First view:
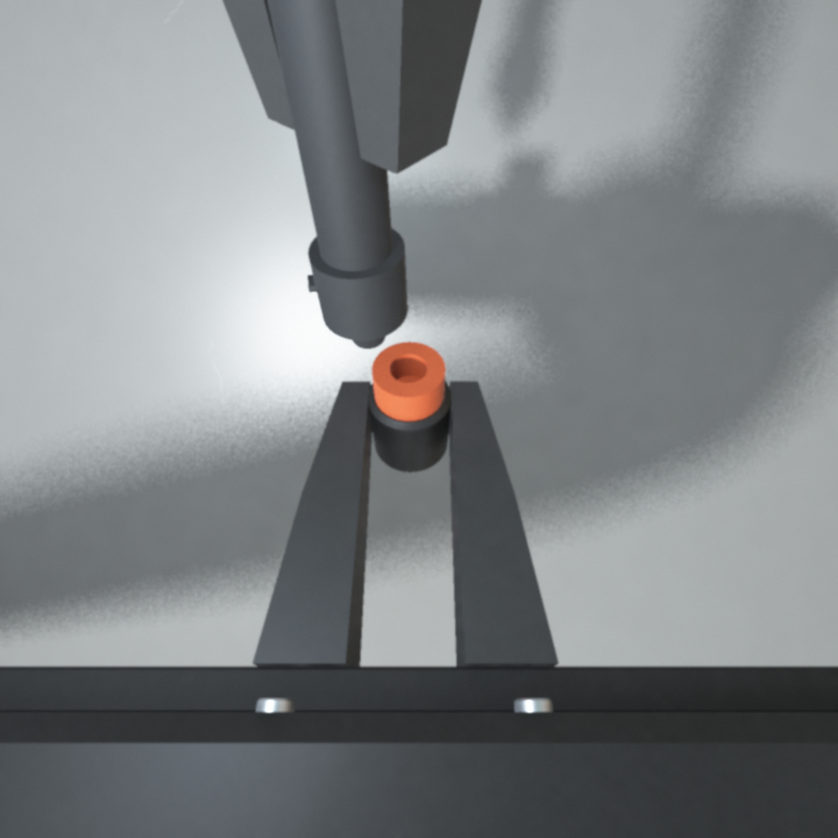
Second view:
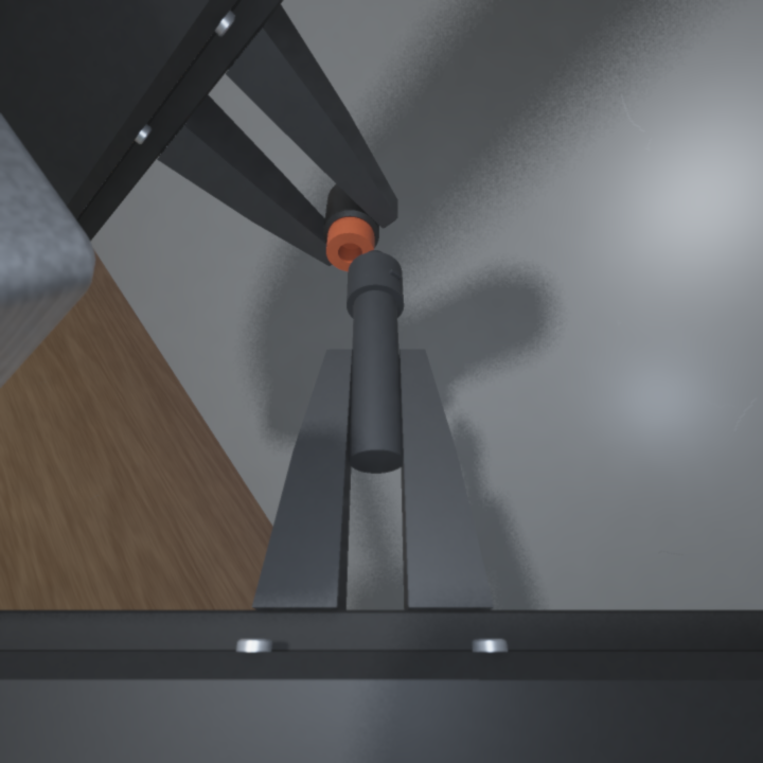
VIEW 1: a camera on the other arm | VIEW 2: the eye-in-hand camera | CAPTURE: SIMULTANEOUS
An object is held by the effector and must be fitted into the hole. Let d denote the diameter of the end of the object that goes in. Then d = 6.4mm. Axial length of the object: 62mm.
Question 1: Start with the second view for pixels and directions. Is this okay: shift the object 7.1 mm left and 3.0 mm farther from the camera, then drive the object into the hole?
Yes. It's already straight, so go ahead.
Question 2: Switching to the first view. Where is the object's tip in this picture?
(368, 337)
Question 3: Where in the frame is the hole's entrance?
(408, 368)
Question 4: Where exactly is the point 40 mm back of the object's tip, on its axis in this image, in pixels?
(335, 92)
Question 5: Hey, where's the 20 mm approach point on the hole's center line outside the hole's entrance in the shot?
(405, 283)
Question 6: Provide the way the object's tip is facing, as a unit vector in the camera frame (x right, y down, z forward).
[0.02, 0.59, 0.81]
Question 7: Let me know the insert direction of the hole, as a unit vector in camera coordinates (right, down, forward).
[0.01, 0.58, 0.81]
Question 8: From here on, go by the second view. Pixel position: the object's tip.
(374, 258)
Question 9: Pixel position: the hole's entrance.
(350, 253)
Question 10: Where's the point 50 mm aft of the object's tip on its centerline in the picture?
(376, 409)
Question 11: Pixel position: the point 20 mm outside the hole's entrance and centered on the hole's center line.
(347, 301)
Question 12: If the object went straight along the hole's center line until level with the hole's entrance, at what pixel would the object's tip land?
(375, 246)
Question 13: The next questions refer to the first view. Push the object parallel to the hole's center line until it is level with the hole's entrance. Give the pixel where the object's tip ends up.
(371, 358)
